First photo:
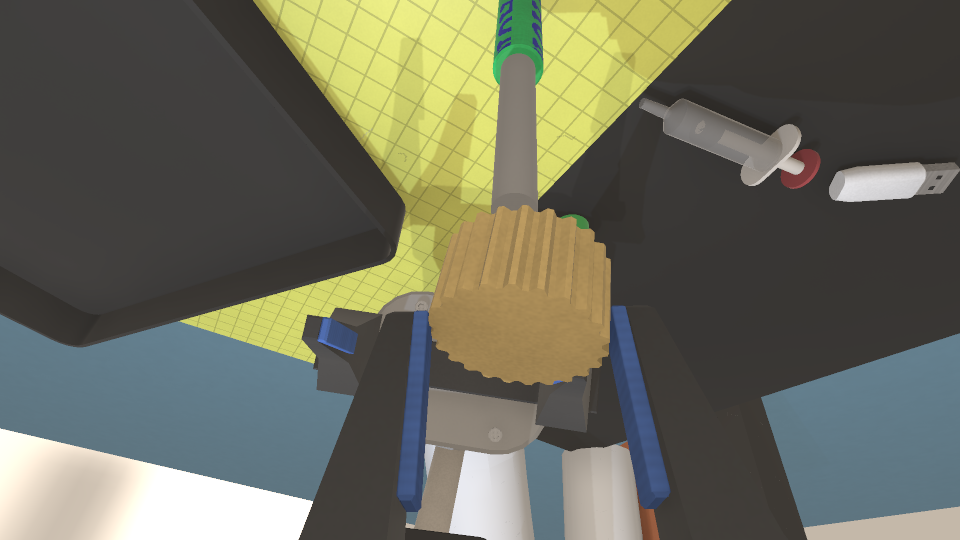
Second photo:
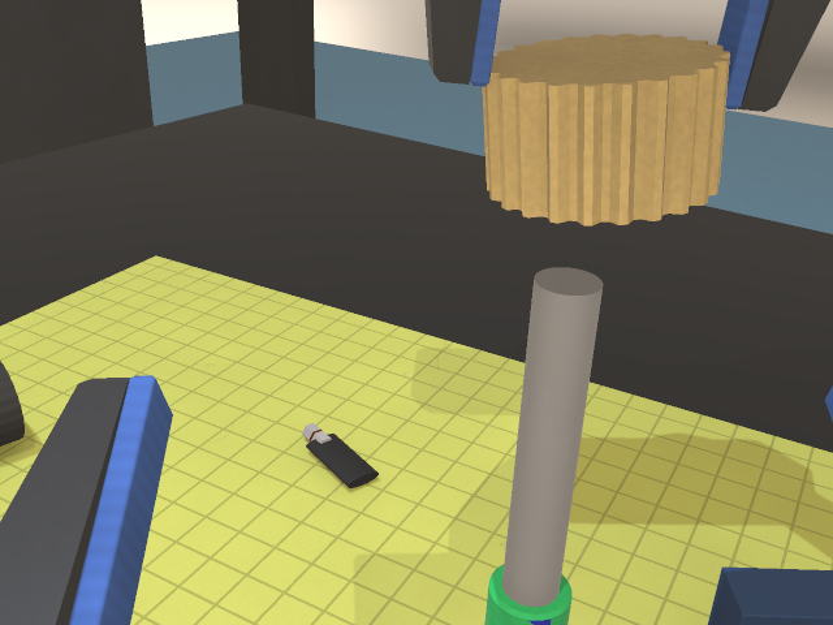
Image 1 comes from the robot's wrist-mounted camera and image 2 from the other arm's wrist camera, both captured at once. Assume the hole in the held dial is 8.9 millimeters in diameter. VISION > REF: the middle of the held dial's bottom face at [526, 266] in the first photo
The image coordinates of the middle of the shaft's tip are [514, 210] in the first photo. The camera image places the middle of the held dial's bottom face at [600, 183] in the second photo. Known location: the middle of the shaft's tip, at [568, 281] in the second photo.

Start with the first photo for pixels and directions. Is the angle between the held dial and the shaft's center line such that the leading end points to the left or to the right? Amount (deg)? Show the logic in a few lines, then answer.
Leading end at [526, 266]
10 mm back along its center line: [519, 315]
If it were straight, that would be at [526, 315]
The difference has a component of 7.6 px to the left
At about 6.58 px/mm, that's 7.6 / 6.58 = 1.2 mm
Its tail end leans asin(1.2 / 10) = 7° that way, so its leading end points to the right
Answer: right, 7°
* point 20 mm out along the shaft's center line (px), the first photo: [512, 298]
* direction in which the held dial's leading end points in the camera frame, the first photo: [0.18, -0.77, 0.62]
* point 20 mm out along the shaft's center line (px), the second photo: [588, 123]
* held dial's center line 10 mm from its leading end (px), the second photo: [601, 99]
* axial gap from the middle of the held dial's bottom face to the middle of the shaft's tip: 12.9 mm
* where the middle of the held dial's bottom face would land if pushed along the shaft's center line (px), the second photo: [586, 282]
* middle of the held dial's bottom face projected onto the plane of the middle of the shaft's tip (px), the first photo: [526, 212]

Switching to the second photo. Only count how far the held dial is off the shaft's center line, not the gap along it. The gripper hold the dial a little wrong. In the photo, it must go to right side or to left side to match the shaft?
Left side

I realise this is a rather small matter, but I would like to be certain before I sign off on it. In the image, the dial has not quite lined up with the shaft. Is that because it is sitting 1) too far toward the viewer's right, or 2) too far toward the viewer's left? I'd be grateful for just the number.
1
